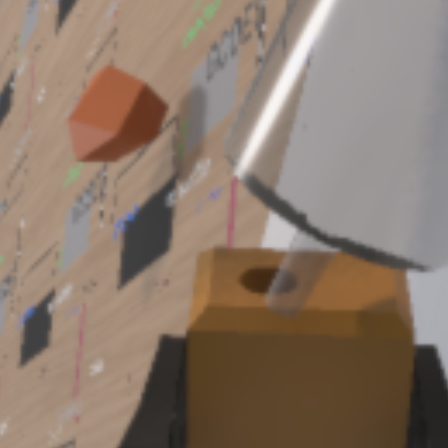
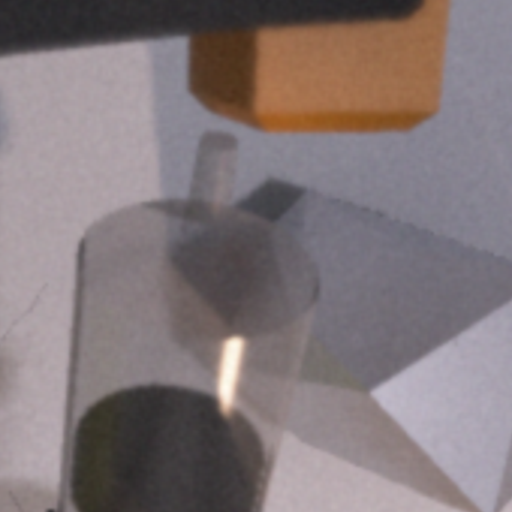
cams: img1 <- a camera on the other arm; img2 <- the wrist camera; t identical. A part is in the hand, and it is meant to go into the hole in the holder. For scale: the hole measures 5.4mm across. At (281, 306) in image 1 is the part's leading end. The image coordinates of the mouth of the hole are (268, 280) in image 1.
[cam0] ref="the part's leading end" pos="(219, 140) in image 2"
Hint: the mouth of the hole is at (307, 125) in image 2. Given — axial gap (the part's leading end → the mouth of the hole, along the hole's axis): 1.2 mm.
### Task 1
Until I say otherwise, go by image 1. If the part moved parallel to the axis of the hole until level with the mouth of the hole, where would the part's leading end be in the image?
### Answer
(281, 318)

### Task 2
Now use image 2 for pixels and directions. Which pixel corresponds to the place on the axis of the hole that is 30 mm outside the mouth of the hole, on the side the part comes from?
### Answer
(286, 477)

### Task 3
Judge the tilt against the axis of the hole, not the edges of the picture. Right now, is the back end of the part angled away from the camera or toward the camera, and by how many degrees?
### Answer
Away from the camera, 21 degrees

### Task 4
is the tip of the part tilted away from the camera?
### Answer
no

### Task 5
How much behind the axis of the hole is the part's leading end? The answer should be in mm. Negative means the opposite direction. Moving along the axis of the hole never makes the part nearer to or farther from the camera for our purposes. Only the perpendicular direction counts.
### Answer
-1

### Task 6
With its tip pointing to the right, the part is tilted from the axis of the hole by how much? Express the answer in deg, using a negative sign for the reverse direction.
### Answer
7

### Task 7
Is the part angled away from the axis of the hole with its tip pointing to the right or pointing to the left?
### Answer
Right

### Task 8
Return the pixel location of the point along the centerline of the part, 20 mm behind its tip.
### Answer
(186, 341)

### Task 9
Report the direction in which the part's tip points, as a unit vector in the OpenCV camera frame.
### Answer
[0.11, -0.70, -0.70]

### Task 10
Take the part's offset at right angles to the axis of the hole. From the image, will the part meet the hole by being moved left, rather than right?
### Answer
No

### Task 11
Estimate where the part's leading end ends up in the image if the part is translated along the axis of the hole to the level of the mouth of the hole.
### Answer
(219, 124)
